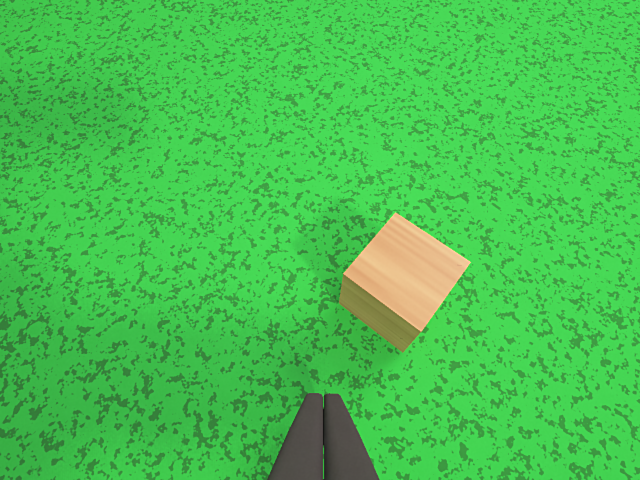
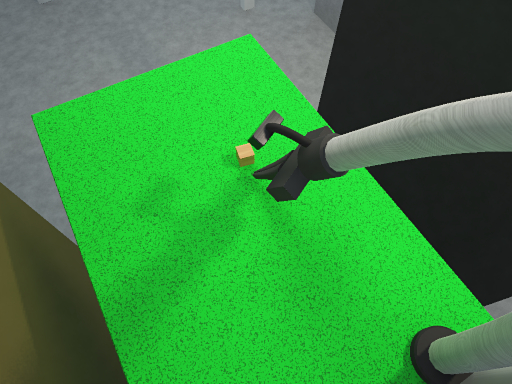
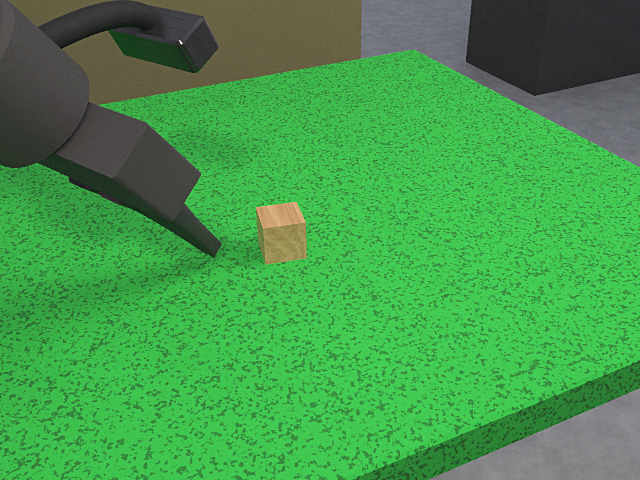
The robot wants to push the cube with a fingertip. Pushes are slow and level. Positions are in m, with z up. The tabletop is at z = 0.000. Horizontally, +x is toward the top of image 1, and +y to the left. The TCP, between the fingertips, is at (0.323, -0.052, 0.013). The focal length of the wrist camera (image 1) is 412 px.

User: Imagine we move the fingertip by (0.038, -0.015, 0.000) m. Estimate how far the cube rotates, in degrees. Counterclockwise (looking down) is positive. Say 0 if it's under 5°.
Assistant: -17
